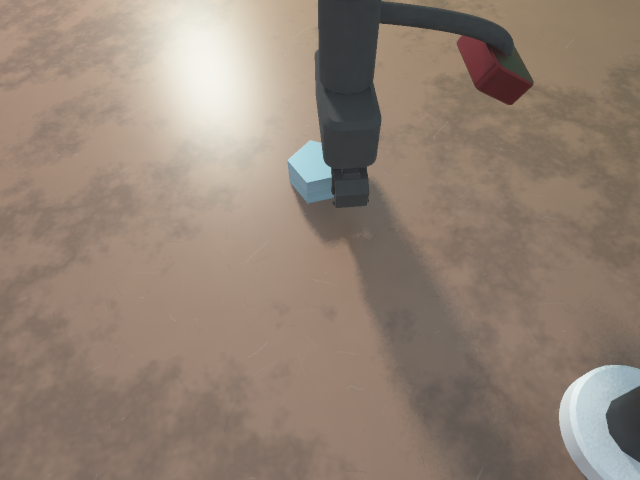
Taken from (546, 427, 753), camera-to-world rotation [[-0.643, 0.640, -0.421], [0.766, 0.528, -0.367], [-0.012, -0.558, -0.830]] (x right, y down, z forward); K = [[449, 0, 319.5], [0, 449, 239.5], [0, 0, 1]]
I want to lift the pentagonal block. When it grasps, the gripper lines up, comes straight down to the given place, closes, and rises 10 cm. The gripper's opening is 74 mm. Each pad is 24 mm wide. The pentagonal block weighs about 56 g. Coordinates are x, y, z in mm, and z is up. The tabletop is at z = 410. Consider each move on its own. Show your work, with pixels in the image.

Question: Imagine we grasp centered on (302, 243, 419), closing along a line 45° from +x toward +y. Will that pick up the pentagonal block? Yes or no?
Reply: Open fingertips: (336, 146) and (344, 202)
Their height above the table: 9 mm
Way in: clear.
The fingers overlap it by 22 mm from their tips.
Width at the pads: 41 mm
Once gripped, the pads press on it about 20° from head-on.
Weight: about 56 g
Center of mass: (318, 171), 20 mm horizontally from the middle of where it's gripped
The pads can hold that.
Answer: Yes

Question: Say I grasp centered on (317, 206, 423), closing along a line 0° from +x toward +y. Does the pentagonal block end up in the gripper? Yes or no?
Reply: Open fingertips: (277, 182) and (326, 141)
Their height above the table: 13 mm
Way in: clear.
The fingers overlap it by 17 mm from their tips.
Width at the pads: 42 mm
Once gripped, the pads press on it about 20° from head-on.
Weight: about 56 g
Center of mass: (318, 171), 20 mm horizontally from the middle of where it's gripped
The pads can hold that.
Answer: Yes

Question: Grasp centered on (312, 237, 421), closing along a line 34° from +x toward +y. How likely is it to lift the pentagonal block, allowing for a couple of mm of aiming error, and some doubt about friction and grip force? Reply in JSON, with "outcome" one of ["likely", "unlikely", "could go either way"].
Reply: Open fingertips: (325, 204) and (332, 148)
Their height above the table: 11 mm
Way in: clear.
The fingers overlap it by 20 mm from their tips.
Width at the pads: 49 mm
Once gripped, the pads press on it about 20° from head-on.
Weight: about 56 g
Center of mass: (318, 171), 11 mm horizontally from the middle of where it's gripped
The pads can hold that.
Answer: {"outcome": "likely"}

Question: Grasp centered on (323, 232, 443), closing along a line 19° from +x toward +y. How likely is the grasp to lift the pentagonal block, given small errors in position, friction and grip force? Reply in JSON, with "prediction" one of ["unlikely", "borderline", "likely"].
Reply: Open fingertips: (303, 190) and (331, 136)
Their height above the table: 33 mm
Way in: clear.
Between the pads: nothing. They close 3 mm short of it.
Answer: {"prediction": "unlikely"}

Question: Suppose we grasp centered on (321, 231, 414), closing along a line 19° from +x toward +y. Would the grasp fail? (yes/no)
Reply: Open fingertips: (305, 208) and (331, 155)
Their height above the table: 4 mm
Way in: clear.
The fingers overlap it by 26 mm from their tips.
Width at the pads: 52 mm
Once gripped, the pads press on it head-on.
Weight: about 56 g
Center of mass: (318, 171), 3 mm horizontally from the middle of where it's gripped
The pads can hold that.
Answer: no

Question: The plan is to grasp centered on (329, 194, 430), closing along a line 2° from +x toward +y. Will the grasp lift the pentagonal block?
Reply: Open fingertips: (259, 179) and (308, 136)
Their height above the table: 20 mm
Way in: clear.
The fingers overlap it by 10 mm from their tips.
They only catch its edge, so the first finger pushes it aside.
Answer: No.

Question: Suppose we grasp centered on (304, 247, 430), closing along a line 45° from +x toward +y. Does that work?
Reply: Open fingertips: (338, 142) and (346, 198)
Their height above the table: 20 mm
Way in: clear.
The fingers overlap it by 11 mm from their tips.
Width at the pads: 41 mm
Once gripped, the pads press on it about 20° from head-on.
Weight: about 56 g
Center of mass: (318, 171), 19 mm horizontally from the middle of where it's gripped
The pads can hold that.
Answer: Yes
